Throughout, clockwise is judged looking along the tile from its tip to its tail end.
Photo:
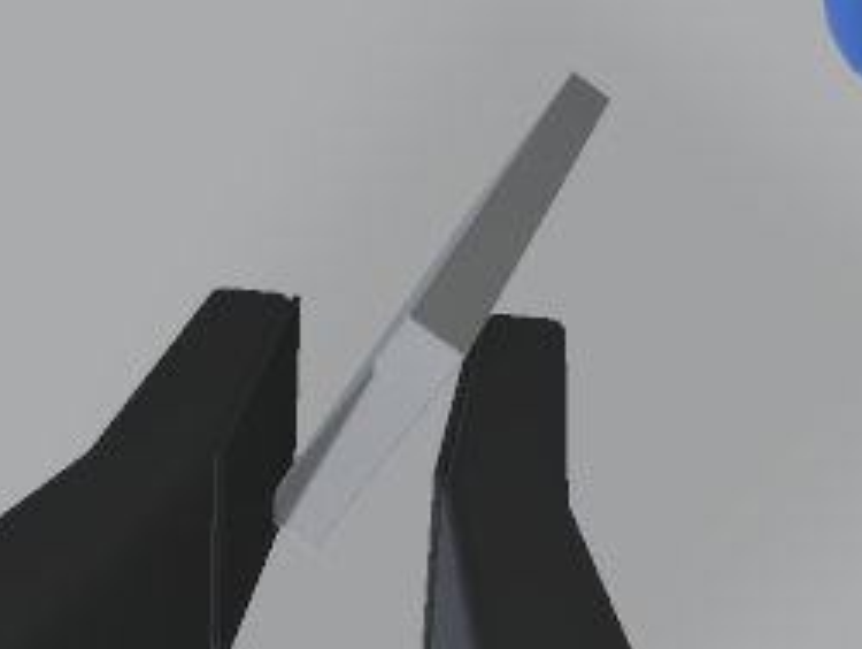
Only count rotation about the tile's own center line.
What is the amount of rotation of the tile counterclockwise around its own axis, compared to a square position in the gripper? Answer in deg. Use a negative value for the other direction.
+30.0
